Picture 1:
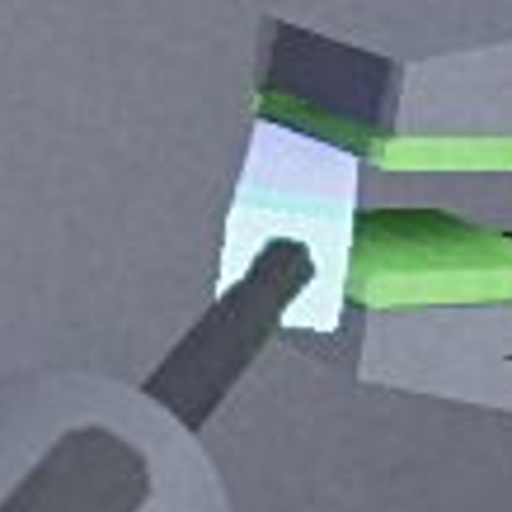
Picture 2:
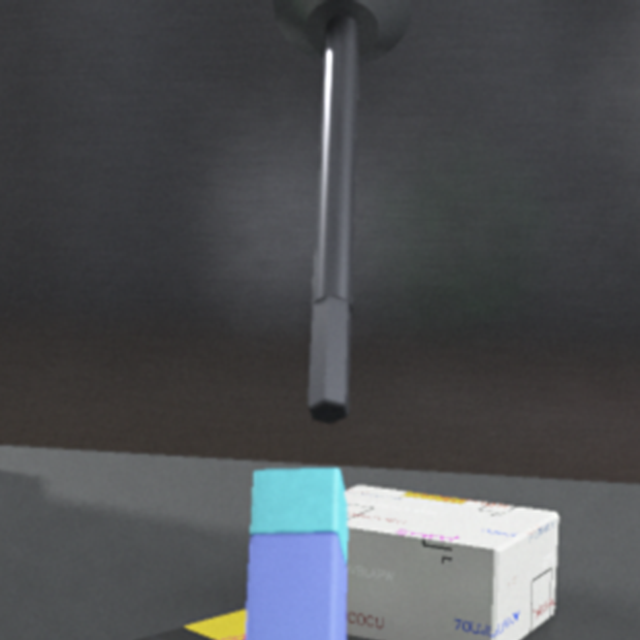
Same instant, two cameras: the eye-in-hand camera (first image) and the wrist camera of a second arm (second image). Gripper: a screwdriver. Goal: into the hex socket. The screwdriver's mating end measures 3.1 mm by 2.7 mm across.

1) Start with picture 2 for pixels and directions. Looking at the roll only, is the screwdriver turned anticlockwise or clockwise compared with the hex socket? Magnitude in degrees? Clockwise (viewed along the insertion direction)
3° clockwise
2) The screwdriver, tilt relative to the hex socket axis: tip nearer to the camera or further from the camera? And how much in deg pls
8° nearer
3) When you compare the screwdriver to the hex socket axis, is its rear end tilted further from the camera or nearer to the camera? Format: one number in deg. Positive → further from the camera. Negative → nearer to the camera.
8
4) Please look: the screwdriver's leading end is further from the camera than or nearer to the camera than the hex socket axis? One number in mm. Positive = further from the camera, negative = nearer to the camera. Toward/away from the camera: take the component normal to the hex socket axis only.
-0.5
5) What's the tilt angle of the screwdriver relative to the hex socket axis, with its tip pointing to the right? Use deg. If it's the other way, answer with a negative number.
0
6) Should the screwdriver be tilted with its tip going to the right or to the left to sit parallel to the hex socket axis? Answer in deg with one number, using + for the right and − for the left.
0
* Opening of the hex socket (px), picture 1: [283, 267]
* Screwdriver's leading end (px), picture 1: [288, 262]
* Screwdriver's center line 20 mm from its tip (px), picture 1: [209, 359]
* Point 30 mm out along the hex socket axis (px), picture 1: [253, 427]
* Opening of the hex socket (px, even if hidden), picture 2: [302, 490]
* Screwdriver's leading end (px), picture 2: [328, 413]
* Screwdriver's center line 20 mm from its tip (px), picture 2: [335, 216]
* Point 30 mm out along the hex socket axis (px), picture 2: [314, 155]
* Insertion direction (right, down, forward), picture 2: [0.00, 0.90, -0.44]
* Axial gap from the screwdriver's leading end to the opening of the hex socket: 6.0 mm
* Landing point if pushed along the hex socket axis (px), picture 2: [326, 487]
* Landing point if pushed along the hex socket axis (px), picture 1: [293, 236]
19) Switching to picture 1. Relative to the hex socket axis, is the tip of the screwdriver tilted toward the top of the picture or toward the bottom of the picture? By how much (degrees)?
0°
